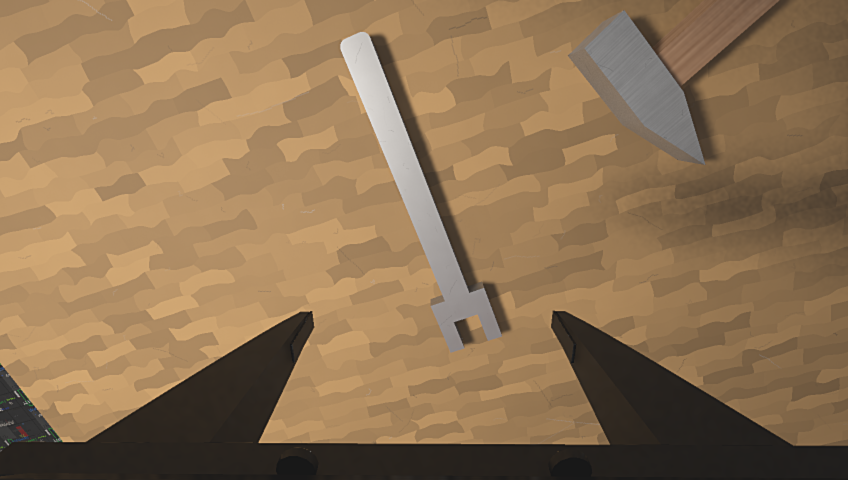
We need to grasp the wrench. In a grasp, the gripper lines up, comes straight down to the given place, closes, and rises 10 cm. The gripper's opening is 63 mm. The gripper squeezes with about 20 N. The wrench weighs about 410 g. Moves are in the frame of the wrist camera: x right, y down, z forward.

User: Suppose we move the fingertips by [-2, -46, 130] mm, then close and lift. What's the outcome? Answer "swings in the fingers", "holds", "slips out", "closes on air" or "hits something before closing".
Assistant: closes on air

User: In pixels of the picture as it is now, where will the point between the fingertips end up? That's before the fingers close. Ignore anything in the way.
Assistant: [424, 199]
